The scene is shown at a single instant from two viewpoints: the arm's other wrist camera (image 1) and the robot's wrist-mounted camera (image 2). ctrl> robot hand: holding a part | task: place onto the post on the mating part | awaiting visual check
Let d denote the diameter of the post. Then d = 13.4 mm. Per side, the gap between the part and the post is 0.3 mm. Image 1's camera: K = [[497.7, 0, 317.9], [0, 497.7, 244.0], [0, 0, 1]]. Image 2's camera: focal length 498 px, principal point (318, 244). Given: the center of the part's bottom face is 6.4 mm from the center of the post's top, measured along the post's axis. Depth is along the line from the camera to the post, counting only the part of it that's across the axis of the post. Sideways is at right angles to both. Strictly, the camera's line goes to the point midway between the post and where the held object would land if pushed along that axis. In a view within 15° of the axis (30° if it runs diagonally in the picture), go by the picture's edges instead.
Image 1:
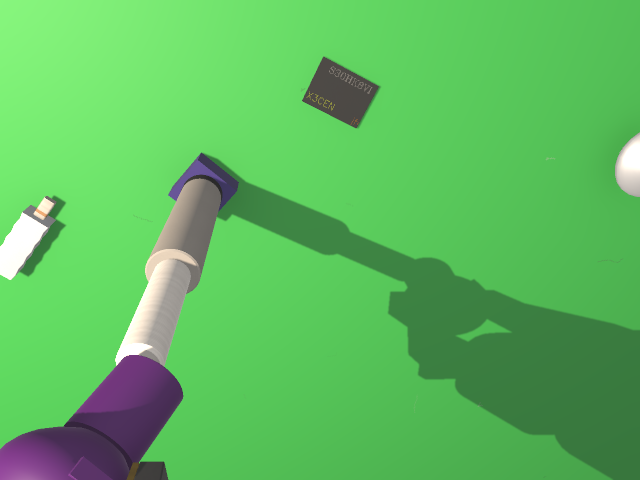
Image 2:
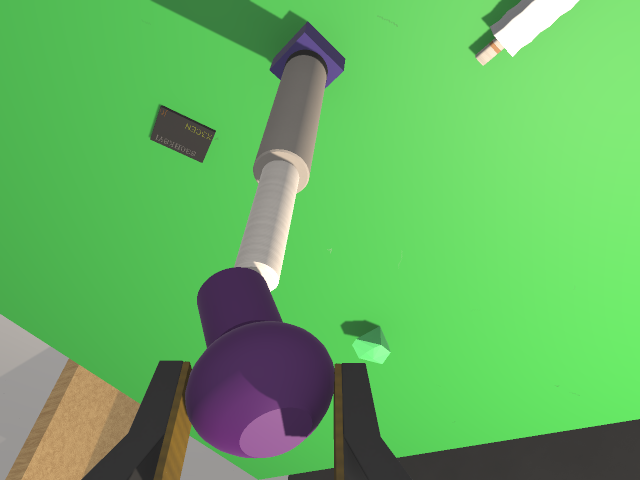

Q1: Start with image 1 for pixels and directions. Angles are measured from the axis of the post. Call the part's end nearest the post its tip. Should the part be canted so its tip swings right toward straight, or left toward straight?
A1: Left
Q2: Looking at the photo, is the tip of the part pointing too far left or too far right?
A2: It's pointing too far right.
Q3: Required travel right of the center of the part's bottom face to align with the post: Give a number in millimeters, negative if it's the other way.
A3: -4.6
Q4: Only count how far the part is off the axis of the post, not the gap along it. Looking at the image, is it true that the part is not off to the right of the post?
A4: No
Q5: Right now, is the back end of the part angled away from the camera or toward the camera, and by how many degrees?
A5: Away from the camera, 19 degrees
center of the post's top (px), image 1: (139, 364)
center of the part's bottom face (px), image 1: (152, 380)
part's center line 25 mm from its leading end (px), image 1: (88, 461)
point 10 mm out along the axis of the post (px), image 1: (130, 389)
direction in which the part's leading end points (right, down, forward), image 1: [0.34, -0.55, 0.76]
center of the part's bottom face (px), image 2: (233, 295)
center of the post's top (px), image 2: (254, 280)
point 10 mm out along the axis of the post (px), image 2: (248, 308)
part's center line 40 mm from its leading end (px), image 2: (270, 412)
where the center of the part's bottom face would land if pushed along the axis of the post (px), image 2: (237, 278)
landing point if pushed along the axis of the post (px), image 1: (157, 364)
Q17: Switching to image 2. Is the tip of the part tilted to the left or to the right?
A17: The tip is tilted to the left.
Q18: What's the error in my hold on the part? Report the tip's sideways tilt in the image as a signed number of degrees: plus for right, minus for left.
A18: -21°
